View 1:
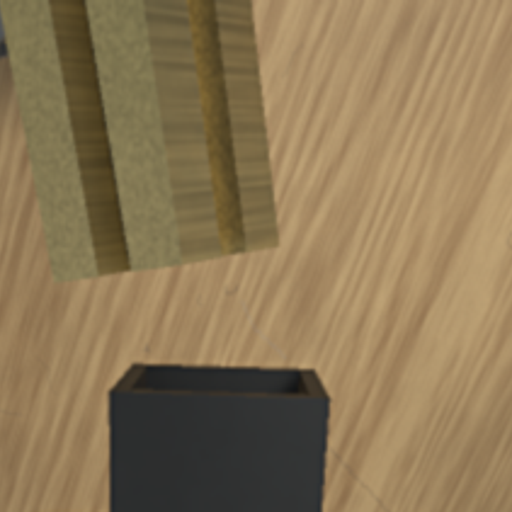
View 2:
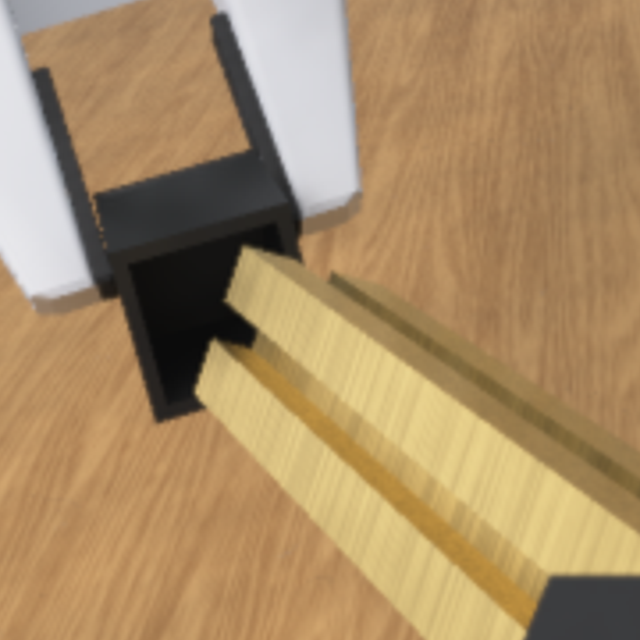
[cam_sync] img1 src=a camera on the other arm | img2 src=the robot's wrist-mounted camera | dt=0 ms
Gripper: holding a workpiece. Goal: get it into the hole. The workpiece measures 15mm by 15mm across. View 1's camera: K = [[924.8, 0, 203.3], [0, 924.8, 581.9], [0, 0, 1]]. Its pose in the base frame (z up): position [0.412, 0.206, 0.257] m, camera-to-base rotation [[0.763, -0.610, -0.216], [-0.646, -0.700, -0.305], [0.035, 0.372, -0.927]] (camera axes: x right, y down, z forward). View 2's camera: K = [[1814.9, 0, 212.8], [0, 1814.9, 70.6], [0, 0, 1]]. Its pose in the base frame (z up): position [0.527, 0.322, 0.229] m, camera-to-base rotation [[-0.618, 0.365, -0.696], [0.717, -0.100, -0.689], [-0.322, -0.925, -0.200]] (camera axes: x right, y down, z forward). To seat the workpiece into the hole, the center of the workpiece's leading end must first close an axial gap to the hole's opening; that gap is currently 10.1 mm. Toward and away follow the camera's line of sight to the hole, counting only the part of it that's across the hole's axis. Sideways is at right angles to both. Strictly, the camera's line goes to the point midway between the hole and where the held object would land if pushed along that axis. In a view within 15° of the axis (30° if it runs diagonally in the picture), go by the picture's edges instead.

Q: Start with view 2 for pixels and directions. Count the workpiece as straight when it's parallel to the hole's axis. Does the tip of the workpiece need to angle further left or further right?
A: Further right
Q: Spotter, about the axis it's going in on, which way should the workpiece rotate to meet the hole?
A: Counterclockwise
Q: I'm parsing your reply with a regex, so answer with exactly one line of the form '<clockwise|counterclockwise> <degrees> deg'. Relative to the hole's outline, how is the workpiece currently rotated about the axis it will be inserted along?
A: clockwise 34 deg
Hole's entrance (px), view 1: [221, 379]
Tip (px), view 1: [168, 264]
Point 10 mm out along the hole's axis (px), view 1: [225, 268]
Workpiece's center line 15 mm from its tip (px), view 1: [140, 83]
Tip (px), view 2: [289, 338]
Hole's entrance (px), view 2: [221, 313]
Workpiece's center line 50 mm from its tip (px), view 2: [525, 532]
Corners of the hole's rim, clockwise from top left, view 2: [127, 264], [276, 221], [313, 362], [166, 405]
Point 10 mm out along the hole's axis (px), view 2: [235, 346]
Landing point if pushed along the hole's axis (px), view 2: [272, 305]
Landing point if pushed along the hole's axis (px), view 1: [167, 376]
